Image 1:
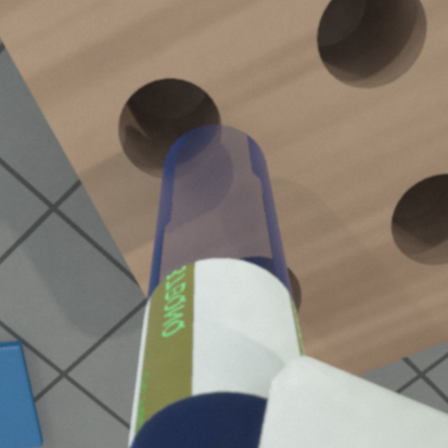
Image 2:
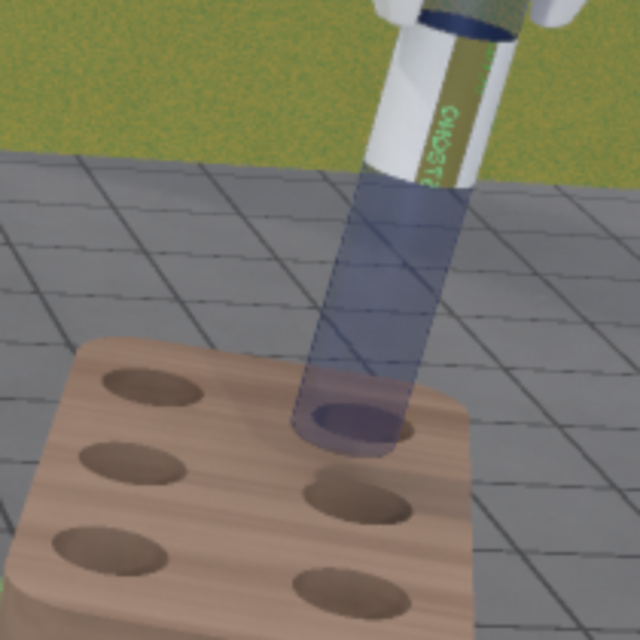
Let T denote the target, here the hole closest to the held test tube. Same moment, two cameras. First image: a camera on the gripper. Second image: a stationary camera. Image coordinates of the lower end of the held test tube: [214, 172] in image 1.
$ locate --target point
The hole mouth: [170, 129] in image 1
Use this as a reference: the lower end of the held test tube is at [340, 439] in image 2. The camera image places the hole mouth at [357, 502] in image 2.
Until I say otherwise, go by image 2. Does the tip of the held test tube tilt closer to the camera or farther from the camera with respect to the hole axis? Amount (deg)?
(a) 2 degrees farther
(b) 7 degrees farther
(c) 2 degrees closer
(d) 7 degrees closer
c
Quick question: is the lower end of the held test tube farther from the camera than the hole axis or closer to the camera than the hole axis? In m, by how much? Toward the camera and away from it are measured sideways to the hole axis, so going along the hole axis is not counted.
0.0076 m farther
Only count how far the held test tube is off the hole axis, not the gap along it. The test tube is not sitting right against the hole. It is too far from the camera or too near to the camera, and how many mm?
Too far from the camera, by 7.6 mm.
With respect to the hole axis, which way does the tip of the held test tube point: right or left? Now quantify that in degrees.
4 degrees left
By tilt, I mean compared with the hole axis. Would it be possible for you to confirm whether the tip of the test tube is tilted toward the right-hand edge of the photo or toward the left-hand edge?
It is tilted toward the left-hand edge.
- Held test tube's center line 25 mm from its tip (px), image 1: [217, 243]
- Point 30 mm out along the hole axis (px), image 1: [172, 191]
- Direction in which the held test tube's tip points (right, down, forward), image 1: [0.05, -0.46, 0.89]
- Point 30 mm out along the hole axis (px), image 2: [396, 323]
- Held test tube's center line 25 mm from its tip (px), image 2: [383, 291]
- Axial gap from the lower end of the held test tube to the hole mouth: 0.0070 m
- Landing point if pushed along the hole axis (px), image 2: [332, 479]
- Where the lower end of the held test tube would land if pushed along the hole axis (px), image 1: [212, 159]
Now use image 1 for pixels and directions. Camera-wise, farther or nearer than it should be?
Farther
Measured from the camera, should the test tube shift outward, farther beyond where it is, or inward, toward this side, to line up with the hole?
Inward
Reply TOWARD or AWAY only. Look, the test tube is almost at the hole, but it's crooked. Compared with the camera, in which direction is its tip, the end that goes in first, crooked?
TOWARD
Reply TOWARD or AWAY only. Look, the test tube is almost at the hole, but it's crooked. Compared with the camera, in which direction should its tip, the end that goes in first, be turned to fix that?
AWAY
